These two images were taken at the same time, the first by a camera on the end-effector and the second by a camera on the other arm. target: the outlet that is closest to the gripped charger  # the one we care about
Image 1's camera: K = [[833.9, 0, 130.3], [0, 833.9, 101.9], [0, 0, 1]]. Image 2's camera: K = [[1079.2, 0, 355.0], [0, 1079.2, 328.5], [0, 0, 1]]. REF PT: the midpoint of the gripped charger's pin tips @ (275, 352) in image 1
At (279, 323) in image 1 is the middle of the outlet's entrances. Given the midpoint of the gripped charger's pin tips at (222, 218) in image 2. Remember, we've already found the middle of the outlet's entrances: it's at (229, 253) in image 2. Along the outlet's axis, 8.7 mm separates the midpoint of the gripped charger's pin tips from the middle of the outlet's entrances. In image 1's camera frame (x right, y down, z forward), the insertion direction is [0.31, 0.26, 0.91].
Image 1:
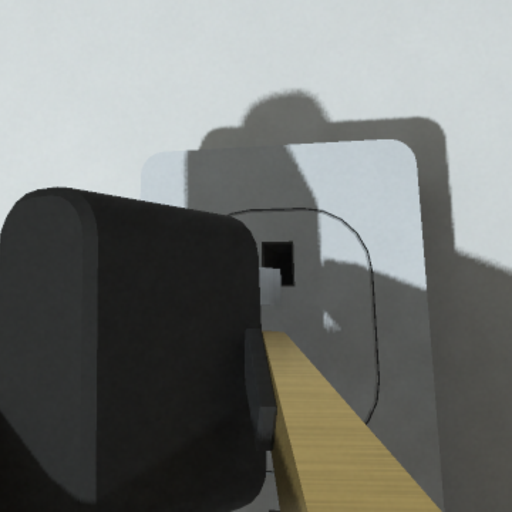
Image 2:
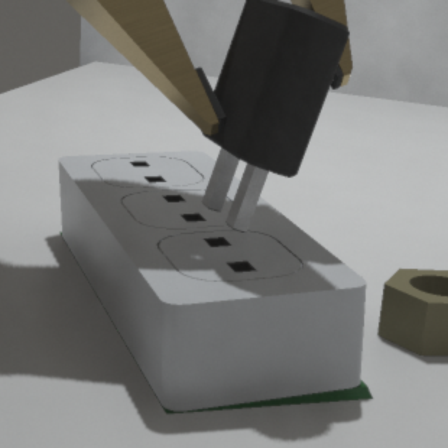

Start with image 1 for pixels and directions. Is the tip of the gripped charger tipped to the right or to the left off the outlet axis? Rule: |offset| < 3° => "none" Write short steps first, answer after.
Tip at (275, 352)
50 mm back along its center line: (83, 362)
If it were straight, that would be at (210, 357)
The difference has a component of 135.0 px to the left
At about 7.64 px/mm, that's 135.0 / 7.64 = 17.7 mm
Its tail end leans asin(17.7 / 50) = 21° that way, so its tip points to the right
So: right
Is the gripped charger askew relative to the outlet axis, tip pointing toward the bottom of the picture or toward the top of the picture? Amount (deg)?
1° up
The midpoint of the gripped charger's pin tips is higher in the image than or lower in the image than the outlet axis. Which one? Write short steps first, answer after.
Tip at (275, 352), outlet at (279, 323)
Gap along the axis ≈ 8.7 mm
Pushed straight in, it lands at (282, 351)
Its miss has a component of 27.7 px toward the bottom of the picture
Scale that way ≈ 5.62 px/mm
Offset = 27.7 / 5.62 = 4.9 mm
So: lower
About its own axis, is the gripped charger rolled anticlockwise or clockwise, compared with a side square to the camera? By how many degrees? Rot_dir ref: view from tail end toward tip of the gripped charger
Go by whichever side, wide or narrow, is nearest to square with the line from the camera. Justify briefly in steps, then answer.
Across its tip, its midline runs from (271, 269) to (279, 438)
Square to the camera, that would run from (267, 270) to (283, 439)
So it's rolled about 4° clockwise
So: 4° clockwise
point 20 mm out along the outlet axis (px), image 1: (261, 321)
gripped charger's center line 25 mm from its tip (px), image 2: (254, 131)
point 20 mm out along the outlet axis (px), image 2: (229, 182)
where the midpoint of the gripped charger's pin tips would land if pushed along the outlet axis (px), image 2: (222, 248)
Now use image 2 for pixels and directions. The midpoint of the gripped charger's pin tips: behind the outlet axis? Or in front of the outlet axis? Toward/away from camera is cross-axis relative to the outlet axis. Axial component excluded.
behind
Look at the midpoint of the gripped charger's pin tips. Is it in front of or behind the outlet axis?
behind
